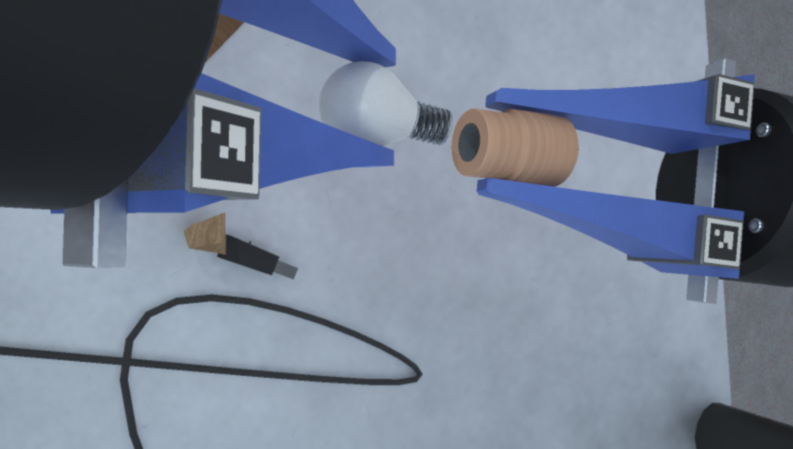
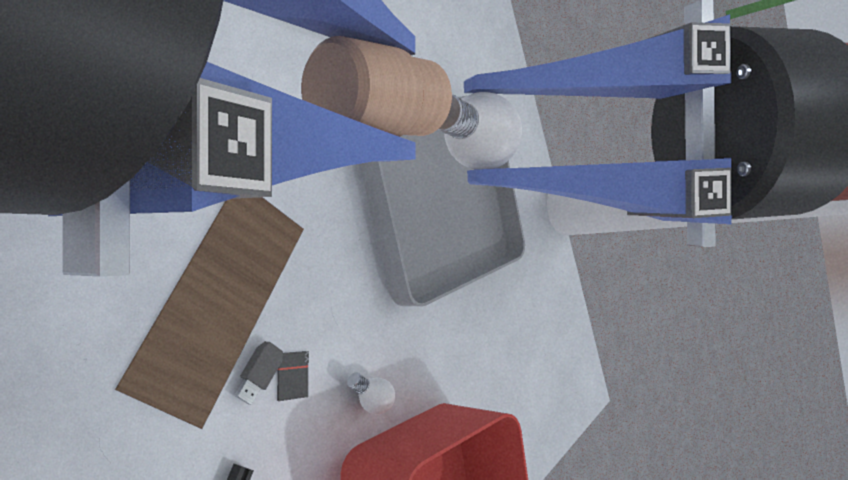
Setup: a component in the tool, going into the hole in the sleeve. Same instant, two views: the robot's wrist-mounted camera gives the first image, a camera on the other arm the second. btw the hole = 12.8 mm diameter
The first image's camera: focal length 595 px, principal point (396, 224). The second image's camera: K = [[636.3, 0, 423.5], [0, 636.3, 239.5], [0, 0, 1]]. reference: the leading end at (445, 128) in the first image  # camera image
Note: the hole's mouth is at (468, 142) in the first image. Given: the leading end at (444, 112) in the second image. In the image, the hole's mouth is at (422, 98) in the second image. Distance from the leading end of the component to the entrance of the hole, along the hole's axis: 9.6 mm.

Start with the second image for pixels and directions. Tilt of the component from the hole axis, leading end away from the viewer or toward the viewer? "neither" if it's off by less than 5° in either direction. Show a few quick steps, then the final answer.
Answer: Leading end at (444, 112)
30 mm back along its center line: (486, 133)
If it were straight, that would be at (497, 117)
The difference has a component of 8.2 px away from the viewer
At about 2.42 px/mm, that's 8.2 / 2.42 = 3.4 mm
Its rear end leans asin(3.4 / 30) = 7° that way, so its leading end points toward the viewer
Final answer: toward
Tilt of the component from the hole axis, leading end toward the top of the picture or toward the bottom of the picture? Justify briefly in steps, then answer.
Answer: Leading end at (444, 112)
30 mm back along its center line: (486, 133)
If it were straight, that would be at (497, 117)
The difference has a component of 17.1 px toward the bottom of the picture
At about 2.94 px/mm, that's 17.1 / 2.94 = 5.8 mm
Its rear end leans asin(5.8 / 30) = 11° that way, so its leading end points toward the top of the picture
Final answer: up
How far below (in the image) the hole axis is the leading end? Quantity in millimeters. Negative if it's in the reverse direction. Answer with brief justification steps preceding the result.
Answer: Leading end at (444, 112), hole at (422, 98)
Gap along the axis ≈ 9.6 mm
Pushed straight in, it lands at (425, 110)
Its miss has a component of 11.6 px toward the bottom of the picture
Scale that way ≈ 3.44 px/mm
Offset = 11.6 / 3.44 = 3.4 mm
Final answer: 3.4
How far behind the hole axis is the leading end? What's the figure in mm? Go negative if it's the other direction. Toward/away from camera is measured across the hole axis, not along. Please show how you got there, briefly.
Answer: The second image: leading end at (444, 112), hole at (422, 98)
The first image: leading end at (445, 128), hole at (468, 142)
Let g be the gap along the axis, d the offset away from the second image's camera, and s the offset downward in the second image
s ≈ 3.4 mm
In the second image it looks 7.2 mm out along the axis: 0.64 g - 0.77 d + 0.01 s = 7.2
In the first image it looks 8.0 mm out along the axis: 0.84 g + 0.51 d + 0.21 s = 8.0
Solving: g = 9.5 mm, d = -1.4 mm
Final answer: -1.4
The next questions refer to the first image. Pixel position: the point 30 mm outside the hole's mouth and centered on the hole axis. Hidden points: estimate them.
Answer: (386, 133)
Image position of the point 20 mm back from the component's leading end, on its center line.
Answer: (386, 112)
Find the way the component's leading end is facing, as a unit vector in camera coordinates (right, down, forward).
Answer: [0.93, 0.19, 0.30]
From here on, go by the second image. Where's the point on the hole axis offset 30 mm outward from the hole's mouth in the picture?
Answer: (479, 105)
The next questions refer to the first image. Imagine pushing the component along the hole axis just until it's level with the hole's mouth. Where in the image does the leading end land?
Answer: (470, 131)
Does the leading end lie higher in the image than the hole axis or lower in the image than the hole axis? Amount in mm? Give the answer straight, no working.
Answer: 3.6 mm higher
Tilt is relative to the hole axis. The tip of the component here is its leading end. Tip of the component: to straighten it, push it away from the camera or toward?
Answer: Away
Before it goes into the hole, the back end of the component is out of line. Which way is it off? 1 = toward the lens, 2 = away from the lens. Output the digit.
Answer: 2
